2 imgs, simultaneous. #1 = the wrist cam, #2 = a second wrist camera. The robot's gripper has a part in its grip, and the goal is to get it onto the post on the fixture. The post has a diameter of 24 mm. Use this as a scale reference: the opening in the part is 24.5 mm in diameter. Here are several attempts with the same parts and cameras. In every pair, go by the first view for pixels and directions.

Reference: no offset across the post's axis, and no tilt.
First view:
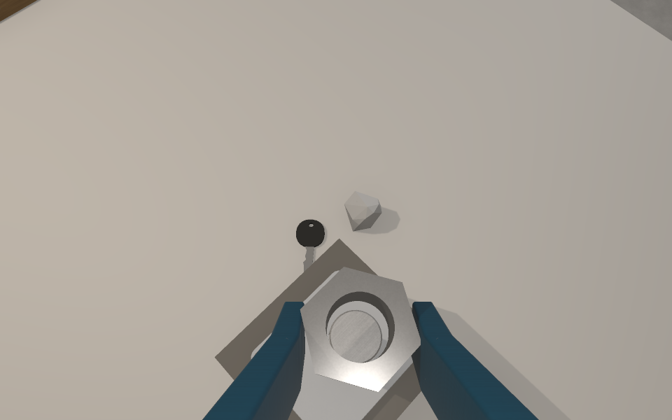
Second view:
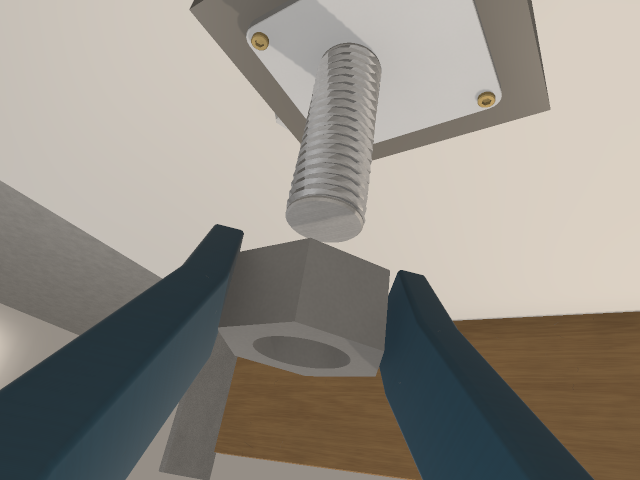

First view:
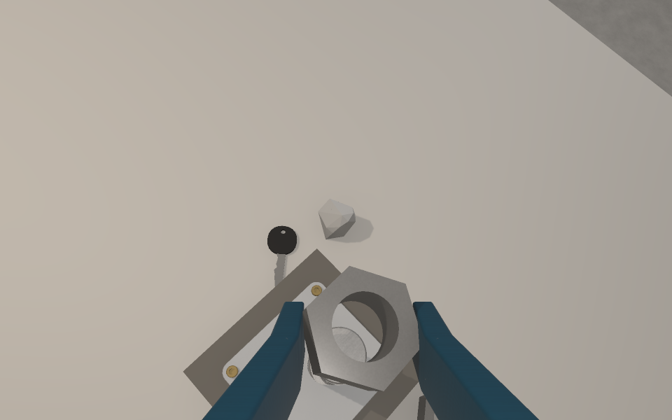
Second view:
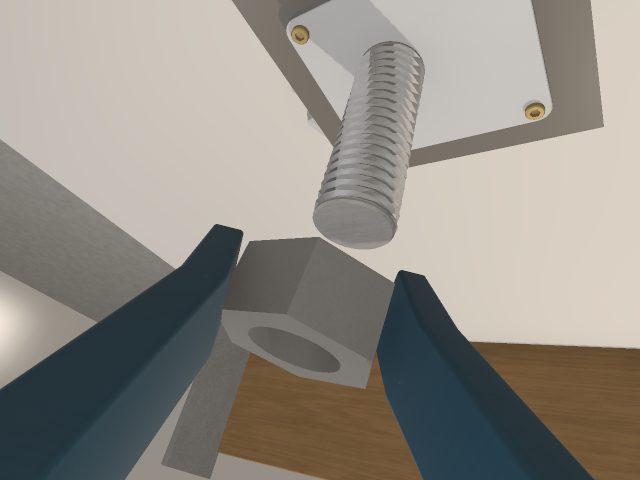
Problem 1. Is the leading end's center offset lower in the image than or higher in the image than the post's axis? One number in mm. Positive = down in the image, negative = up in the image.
-7.6
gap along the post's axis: 14.9 mm

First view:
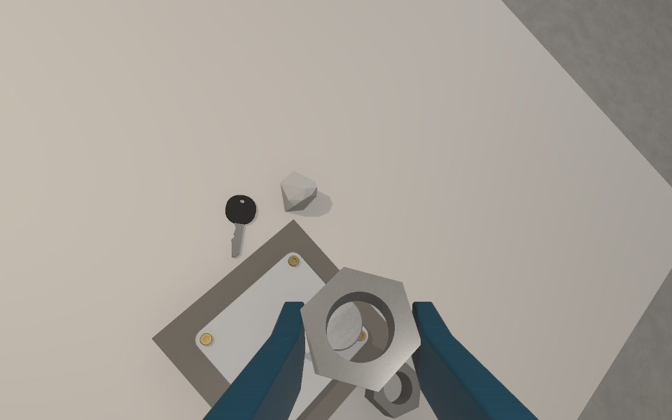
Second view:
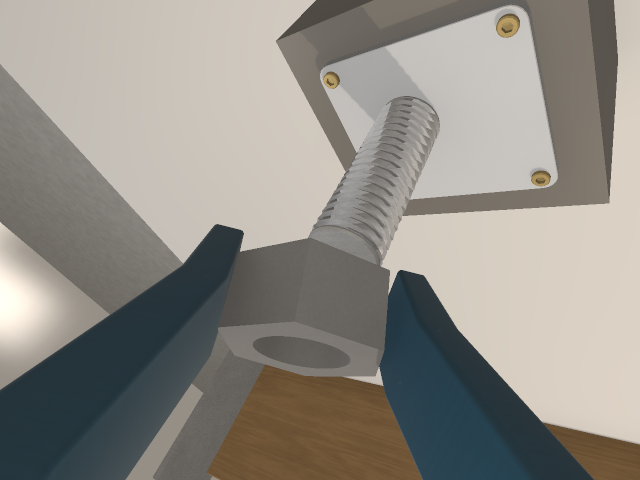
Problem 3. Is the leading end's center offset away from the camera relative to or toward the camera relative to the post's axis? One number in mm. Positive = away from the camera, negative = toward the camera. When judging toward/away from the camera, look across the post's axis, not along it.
2.8
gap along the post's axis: 14.3 mm
